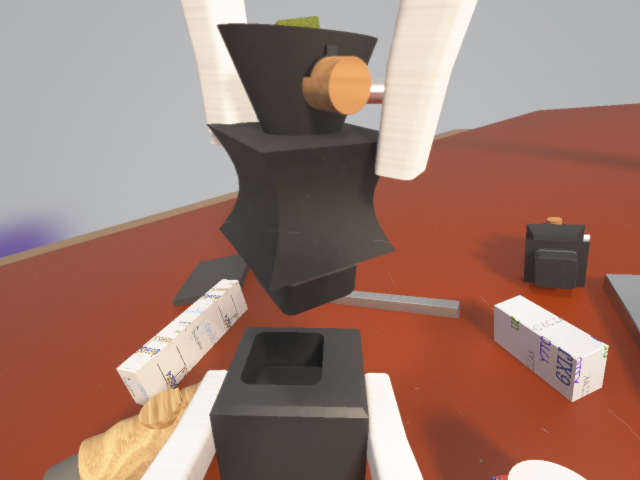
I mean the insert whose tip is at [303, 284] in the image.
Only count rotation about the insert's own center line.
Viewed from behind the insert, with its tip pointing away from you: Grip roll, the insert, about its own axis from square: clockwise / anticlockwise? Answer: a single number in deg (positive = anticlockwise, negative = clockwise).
-26
